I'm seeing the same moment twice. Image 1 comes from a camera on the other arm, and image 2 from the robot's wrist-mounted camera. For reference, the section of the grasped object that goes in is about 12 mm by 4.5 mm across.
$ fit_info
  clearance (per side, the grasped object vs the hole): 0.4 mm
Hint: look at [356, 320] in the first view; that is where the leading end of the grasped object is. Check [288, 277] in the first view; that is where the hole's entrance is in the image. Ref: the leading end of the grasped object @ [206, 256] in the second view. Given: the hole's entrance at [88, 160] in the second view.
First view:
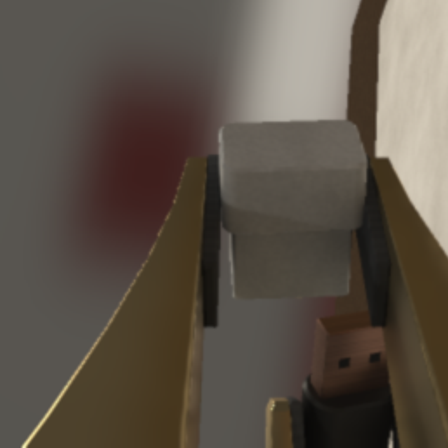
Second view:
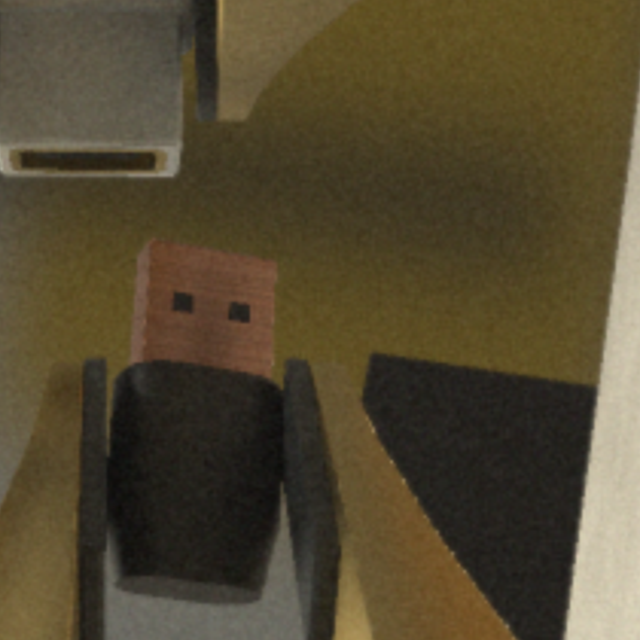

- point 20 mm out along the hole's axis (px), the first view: [285, 376]
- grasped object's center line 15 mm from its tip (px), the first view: [348, 399]
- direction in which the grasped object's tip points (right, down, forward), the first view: [0.06, -0.95, -0.30]
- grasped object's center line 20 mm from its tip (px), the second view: [194, 471]
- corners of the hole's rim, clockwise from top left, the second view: [18, 150], [157, 152], [155, 170], [21, 169]
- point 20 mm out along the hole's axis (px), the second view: [84, 372]
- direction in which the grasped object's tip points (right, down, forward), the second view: [0.08, -0.89, 0.45]
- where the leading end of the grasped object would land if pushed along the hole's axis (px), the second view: [205, 162]
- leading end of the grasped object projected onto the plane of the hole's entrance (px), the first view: [359, 274]
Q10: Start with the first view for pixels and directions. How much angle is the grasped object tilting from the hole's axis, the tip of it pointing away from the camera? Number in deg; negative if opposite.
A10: 7
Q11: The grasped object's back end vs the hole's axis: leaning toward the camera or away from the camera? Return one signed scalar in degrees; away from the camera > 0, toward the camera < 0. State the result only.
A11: -7
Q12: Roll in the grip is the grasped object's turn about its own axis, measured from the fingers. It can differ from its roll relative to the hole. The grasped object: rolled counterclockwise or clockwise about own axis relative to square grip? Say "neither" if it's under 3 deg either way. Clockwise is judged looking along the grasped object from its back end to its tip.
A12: clockwise
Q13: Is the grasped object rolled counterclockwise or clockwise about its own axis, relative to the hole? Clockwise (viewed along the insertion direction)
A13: clockwise
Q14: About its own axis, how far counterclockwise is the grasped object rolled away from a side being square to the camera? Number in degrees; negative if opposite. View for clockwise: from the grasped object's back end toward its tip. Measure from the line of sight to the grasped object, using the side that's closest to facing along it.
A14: -29
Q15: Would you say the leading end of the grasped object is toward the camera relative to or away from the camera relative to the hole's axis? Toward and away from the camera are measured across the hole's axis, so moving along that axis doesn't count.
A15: away
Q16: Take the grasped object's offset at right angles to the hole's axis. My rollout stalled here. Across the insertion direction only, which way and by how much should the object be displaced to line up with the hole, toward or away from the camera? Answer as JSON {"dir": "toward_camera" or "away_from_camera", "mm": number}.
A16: {"dir": "toward_camera", "mm": 2.0}
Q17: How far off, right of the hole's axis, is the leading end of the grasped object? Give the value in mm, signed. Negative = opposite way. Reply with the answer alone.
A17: 10.8
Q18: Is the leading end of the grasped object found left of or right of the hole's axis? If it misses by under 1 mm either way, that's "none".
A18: right
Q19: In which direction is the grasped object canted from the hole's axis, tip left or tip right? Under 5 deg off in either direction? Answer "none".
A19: none
